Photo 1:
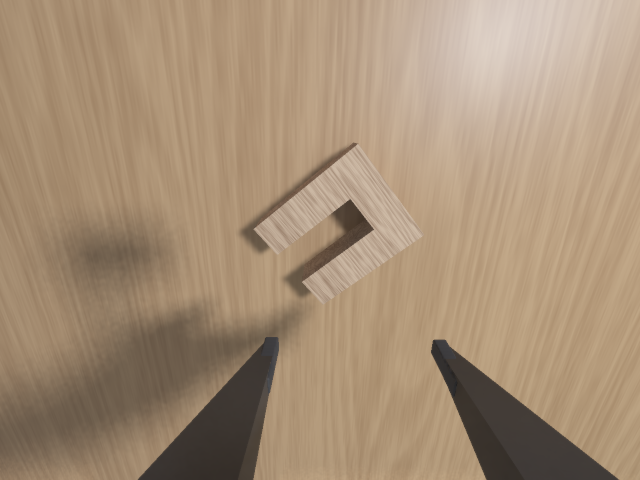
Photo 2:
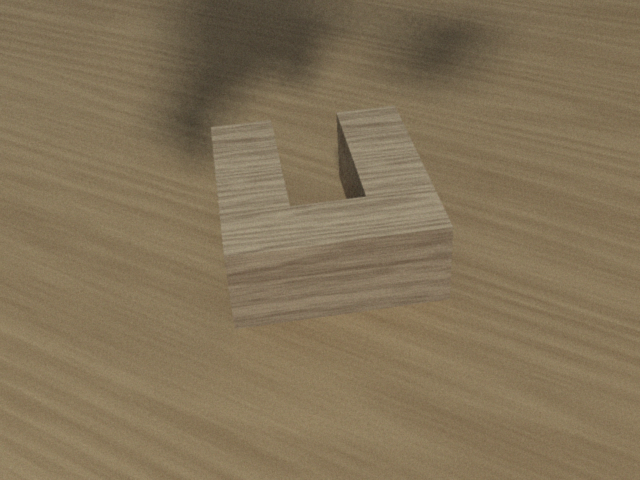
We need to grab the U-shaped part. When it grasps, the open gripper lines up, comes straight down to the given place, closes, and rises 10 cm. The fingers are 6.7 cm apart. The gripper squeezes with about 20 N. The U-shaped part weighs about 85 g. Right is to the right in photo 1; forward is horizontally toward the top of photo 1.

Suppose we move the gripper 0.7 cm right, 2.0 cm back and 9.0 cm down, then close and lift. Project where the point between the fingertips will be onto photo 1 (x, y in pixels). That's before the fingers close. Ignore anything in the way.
[351, 286]

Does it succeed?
No.

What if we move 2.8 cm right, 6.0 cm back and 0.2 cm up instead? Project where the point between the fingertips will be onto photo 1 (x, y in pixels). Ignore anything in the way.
[406, 446]

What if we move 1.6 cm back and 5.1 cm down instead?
[345, 311]
